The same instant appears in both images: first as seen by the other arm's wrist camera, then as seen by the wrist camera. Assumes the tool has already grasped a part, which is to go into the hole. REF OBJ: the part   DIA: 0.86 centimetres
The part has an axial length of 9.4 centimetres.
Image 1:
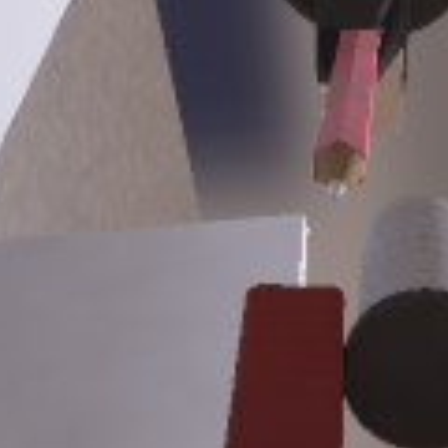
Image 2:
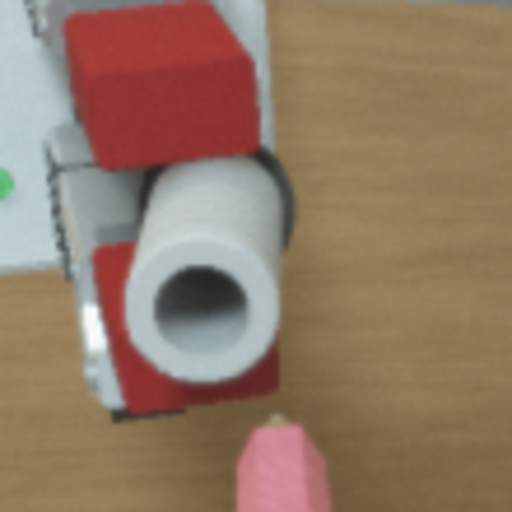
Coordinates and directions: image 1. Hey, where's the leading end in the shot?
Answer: [334, 196]

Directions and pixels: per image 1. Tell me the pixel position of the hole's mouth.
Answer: [419, 246]

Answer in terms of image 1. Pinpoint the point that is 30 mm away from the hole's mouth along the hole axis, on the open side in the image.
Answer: [416, 176]

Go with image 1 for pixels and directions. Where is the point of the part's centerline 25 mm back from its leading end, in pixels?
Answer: [344, 136]

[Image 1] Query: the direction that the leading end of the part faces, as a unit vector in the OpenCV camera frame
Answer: [-0.06, 0.31, -0.95]

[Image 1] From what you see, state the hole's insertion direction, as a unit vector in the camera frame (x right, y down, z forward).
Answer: [-0.05, 0.27, -0.96]

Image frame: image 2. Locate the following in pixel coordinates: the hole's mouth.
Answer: [201, 311]

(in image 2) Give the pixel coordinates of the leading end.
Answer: [276, 419]

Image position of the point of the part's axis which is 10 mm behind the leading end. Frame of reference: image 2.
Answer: [279, 456]

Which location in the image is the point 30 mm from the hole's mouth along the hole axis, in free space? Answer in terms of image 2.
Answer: [185, 424]

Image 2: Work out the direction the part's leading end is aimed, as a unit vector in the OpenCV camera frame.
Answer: [-0.05, -0.42, 0.91]

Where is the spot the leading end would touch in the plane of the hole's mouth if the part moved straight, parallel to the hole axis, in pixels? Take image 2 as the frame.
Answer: [276, 416]

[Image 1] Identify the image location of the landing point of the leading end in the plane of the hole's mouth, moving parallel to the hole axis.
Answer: [334, 198]

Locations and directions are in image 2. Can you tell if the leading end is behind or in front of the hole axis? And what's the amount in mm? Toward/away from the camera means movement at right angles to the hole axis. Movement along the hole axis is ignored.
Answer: behind, 10.7 mm

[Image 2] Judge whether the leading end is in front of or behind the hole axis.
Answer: behind

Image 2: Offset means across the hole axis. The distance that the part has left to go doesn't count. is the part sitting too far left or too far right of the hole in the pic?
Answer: too far right

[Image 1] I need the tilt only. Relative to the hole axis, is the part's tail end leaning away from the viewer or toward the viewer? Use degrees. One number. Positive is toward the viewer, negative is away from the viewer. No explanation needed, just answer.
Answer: +3

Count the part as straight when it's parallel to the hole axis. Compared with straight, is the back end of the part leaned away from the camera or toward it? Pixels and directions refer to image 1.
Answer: Toward the camera

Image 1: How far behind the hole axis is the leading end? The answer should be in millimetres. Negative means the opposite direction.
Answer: -6.4

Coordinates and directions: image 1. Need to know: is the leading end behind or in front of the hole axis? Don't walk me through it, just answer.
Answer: in front
